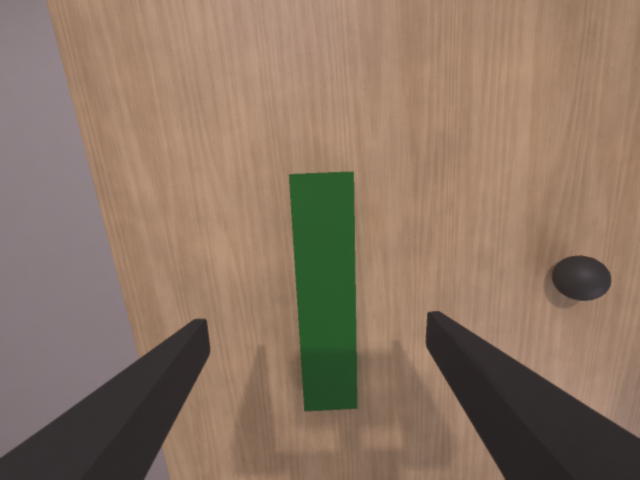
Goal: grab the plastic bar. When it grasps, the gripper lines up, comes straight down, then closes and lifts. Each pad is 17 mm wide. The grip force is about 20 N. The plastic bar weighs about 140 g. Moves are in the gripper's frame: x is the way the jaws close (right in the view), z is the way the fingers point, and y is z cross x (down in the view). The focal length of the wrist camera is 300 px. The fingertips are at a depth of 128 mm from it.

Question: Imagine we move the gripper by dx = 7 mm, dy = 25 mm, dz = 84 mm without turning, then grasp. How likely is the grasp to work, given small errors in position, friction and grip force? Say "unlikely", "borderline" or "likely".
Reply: borderline

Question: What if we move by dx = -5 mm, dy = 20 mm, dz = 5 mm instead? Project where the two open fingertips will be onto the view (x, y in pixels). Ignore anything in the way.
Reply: (205, 369) and (408, 362)

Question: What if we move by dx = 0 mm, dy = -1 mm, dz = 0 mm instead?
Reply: (209, 332) and (425, 325)

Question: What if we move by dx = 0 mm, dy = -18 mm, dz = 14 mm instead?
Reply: (214, 282) and (417, 276)

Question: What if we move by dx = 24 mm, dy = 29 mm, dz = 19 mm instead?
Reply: (274, 364) and (455, 358)

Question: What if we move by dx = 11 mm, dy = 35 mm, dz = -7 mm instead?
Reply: (237, 415) and (451, 407)

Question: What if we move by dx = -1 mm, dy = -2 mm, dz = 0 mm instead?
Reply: (206, 331) and (424, 324)

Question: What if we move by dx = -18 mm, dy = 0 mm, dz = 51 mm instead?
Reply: (207, 288) and (364, 283)

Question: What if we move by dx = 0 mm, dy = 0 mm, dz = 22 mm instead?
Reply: (223, 310) and (410, 305)
